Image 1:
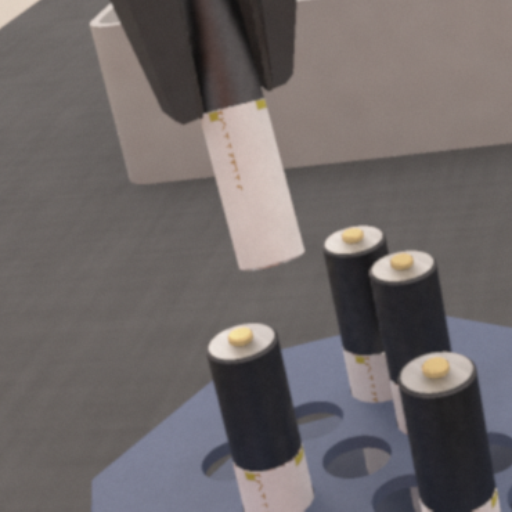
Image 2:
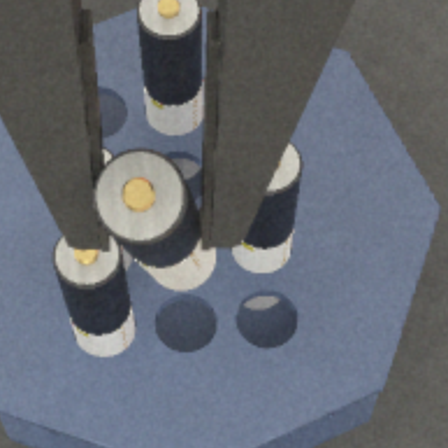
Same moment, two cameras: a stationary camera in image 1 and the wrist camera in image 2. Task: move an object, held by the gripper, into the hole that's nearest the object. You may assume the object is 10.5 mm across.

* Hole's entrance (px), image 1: (310, 420)
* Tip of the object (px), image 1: (272, 262)
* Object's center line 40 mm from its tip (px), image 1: (208, 16)
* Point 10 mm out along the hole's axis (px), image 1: (299, 368)
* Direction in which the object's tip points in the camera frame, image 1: [0.25, 0.97, 0.03]
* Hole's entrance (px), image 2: (186, 323)
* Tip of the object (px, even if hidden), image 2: (181, 255)
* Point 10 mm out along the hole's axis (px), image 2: (184, 299)
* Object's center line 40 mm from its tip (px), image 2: (144, 203)
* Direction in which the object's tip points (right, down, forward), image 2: [0.05, -0.03, 1.00]
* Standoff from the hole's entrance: 29 mm
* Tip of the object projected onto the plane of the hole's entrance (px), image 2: (186, 330)
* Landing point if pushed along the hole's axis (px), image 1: (306, 416)
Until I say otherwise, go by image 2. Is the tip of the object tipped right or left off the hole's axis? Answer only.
Right
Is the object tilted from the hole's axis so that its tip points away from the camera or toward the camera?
Away
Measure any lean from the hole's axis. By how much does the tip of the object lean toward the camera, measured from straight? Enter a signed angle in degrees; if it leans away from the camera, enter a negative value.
-18°
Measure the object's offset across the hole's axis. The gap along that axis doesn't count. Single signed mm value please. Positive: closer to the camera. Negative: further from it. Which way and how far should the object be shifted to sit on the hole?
-1
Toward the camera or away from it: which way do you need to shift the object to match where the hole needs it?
Away
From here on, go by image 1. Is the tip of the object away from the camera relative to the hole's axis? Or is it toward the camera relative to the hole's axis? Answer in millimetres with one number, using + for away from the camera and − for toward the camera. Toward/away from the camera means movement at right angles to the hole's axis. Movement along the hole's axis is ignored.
1
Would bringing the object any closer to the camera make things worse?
No
